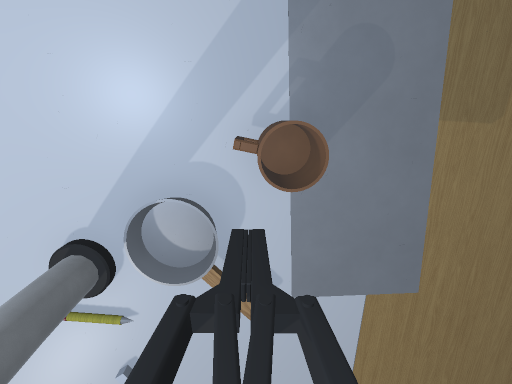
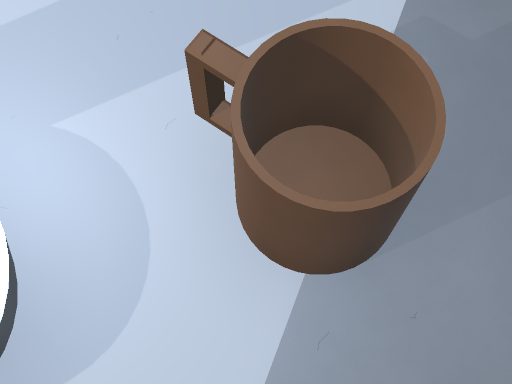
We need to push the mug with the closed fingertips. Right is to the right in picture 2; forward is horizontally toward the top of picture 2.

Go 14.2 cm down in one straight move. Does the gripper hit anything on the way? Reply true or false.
false
